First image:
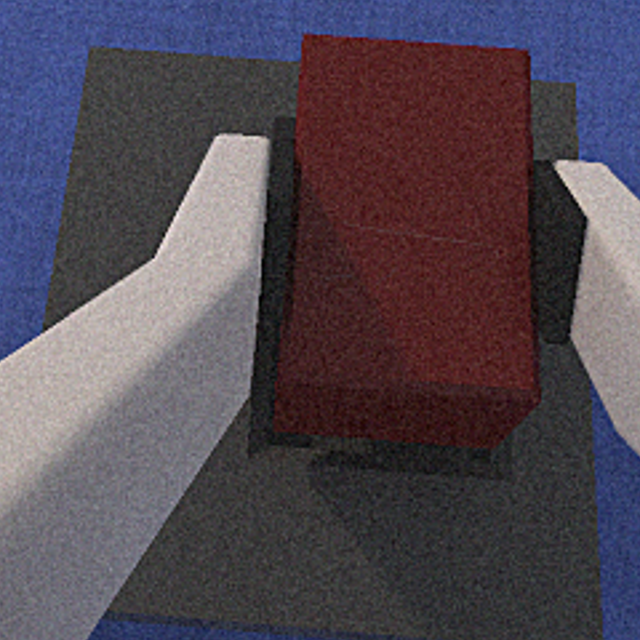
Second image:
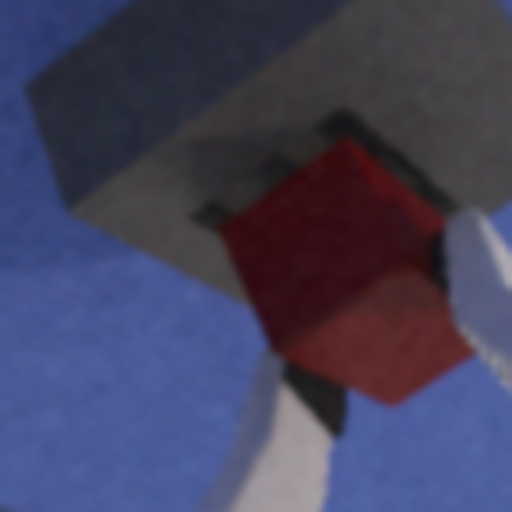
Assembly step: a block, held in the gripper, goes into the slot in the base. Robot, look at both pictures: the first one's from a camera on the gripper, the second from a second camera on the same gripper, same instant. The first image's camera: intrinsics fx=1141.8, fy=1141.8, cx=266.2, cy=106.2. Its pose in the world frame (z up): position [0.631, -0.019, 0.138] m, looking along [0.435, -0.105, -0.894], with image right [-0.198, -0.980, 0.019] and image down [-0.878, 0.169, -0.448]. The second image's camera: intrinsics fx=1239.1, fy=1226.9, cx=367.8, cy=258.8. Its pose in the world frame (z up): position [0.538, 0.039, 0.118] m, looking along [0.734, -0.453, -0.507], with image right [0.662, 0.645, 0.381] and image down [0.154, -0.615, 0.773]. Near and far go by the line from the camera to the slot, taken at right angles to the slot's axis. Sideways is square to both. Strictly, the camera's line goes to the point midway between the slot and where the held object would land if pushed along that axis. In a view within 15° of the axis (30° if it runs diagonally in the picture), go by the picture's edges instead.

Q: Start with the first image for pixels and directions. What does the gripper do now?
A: It's lined up and straight, so slide it straight in.
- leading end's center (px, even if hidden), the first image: [387, 279]
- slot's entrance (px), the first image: [385, 285]
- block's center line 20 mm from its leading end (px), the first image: [410, 210]
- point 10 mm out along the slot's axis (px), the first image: [396, 254]
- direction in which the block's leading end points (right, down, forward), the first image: [-0.01, 0.45, 0.89]
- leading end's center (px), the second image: [338, 221]
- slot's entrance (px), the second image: [334, 211]
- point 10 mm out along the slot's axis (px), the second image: [360, 264]
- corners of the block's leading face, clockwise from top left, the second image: [222, 223], [341, 138], [441, 219], [336, 291]
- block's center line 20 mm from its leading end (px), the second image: [394, 331]
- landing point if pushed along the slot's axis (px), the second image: [334, 211]
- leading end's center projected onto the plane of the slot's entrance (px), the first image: [385, 285]
